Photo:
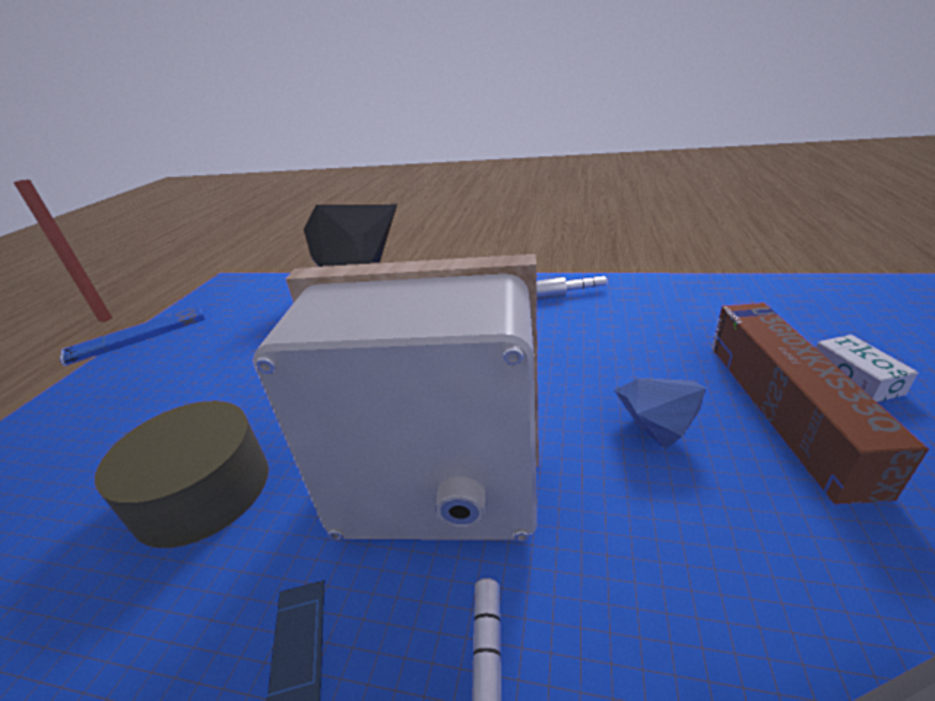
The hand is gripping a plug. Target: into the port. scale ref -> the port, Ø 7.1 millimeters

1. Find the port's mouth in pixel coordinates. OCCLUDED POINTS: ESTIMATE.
(459, 512)

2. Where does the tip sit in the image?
(487, 582)

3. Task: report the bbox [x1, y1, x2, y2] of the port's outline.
[448, 505, 470, 519]

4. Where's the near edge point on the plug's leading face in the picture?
(487, 578)

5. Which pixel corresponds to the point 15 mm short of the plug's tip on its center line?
(486, 646)

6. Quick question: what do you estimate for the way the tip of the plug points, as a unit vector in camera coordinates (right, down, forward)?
[0.04, -0.59, 0.80]

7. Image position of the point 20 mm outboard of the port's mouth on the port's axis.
(453, 571)

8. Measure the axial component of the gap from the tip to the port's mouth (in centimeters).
2.72

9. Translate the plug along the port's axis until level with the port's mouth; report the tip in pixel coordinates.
(490, 496)

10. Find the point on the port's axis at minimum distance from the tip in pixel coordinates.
(451, 597)

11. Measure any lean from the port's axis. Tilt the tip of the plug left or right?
Right

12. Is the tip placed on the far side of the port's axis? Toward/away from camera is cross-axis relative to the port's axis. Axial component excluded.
no

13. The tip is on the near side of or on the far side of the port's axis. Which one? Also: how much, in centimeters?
0.88 cm to the near side
